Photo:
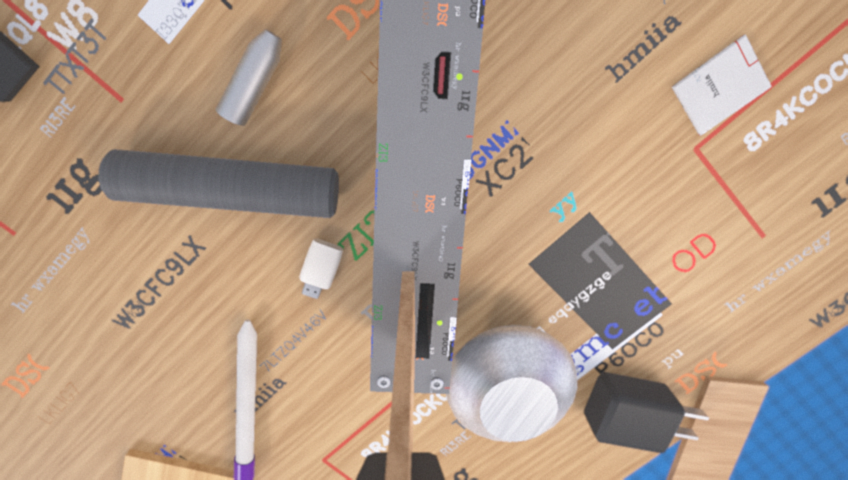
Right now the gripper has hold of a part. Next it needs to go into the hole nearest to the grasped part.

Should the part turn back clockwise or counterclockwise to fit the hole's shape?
clockwise

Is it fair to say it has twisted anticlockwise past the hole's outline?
Yes

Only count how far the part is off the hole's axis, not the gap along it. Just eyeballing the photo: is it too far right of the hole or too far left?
It's too far left.

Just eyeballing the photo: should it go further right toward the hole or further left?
It should go further right.

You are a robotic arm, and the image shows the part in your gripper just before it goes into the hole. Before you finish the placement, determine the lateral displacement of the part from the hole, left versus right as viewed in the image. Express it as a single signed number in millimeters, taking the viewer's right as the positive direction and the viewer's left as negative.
-6 mm

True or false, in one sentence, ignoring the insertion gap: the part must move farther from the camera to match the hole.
True, it must move farther from the camera.

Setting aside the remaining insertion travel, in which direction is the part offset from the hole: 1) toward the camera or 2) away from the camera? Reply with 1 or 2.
1

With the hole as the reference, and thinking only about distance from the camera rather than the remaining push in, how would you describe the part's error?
Closer to the camera than the target

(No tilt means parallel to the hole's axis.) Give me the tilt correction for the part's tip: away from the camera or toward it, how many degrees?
Away from the camera, 2°

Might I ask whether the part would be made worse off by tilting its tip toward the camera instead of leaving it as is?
Yes
